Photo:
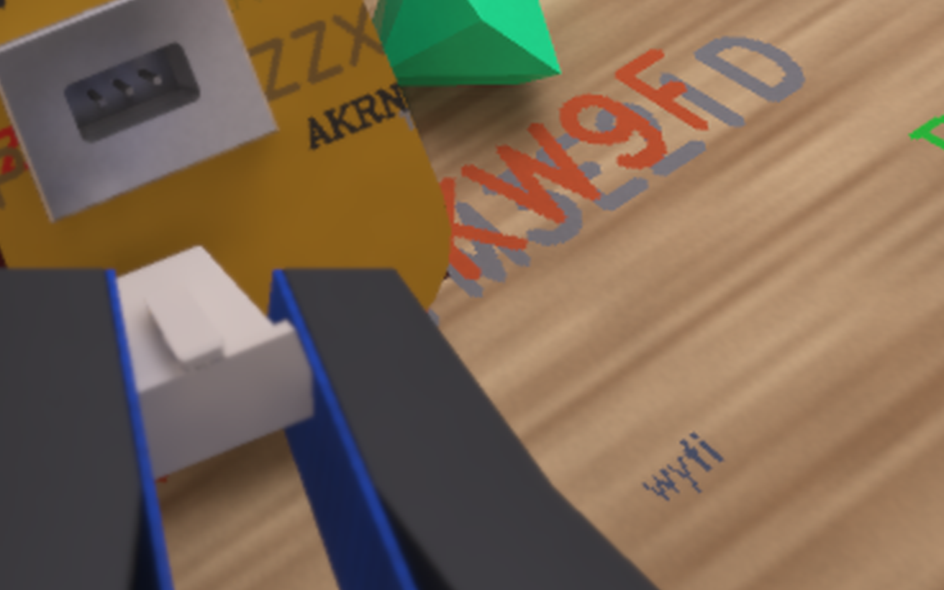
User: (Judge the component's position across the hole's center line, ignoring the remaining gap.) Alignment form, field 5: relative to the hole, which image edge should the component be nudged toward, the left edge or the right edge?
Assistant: Left edge

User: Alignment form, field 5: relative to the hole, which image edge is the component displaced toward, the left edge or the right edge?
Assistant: Right edge

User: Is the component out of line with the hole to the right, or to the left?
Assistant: right

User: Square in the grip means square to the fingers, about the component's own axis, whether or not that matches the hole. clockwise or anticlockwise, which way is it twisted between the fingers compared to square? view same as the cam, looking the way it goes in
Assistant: anticlockwise

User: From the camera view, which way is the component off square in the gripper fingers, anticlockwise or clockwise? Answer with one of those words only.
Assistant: anticlockwise

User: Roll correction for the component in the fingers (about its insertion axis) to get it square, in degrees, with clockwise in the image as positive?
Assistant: 21°

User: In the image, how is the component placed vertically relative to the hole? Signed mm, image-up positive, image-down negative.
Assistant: -19.5 mm
